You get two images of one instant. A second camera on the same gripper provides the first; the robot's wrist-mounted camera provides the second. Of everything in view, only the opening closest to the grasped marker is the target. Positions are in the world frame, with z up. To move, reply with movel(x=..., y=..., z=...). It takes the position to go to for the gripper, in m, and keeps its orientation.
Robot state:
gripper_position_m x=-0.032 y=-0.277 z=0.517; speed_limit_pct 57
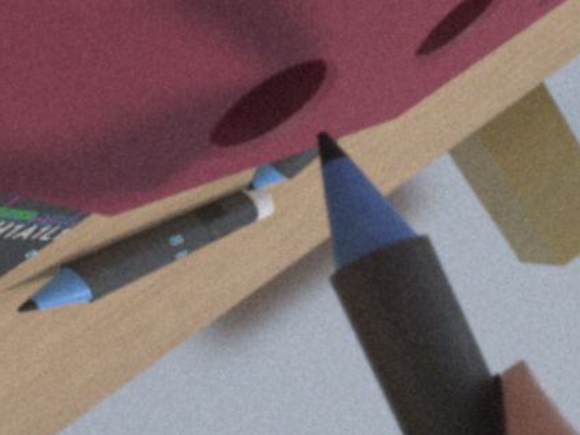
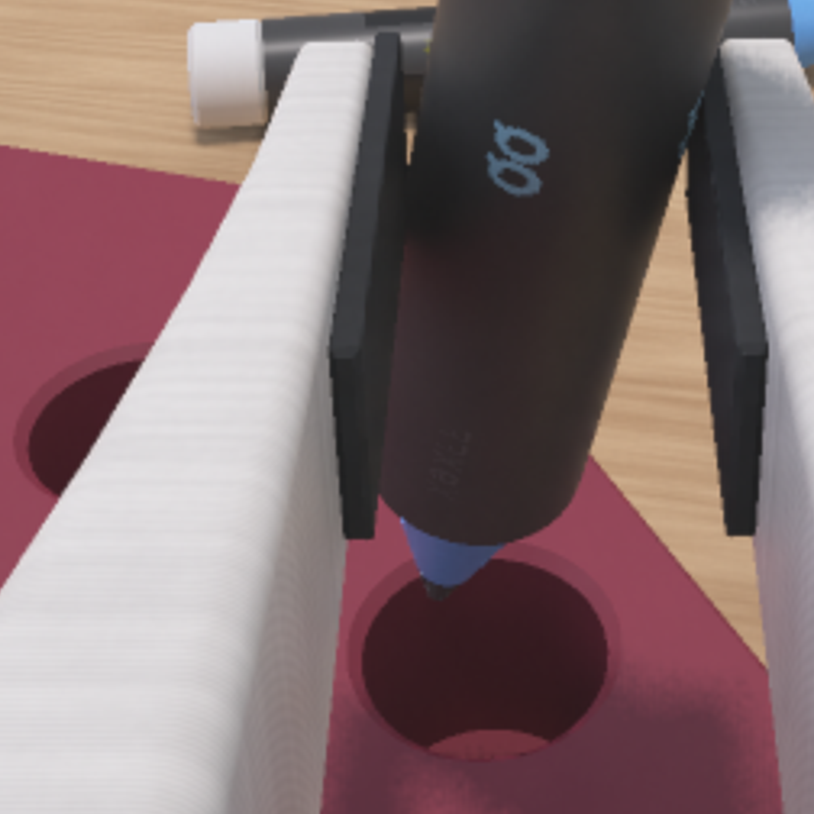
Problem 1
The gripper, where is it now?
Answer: x=-0.032 y=-0.277 z=0.517
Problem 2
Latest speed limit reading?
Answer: 57%
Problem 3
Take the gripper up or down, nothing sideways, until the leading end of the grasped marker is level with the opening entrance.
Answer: movel(x=-0.032, y=-0.277, z=0.511)
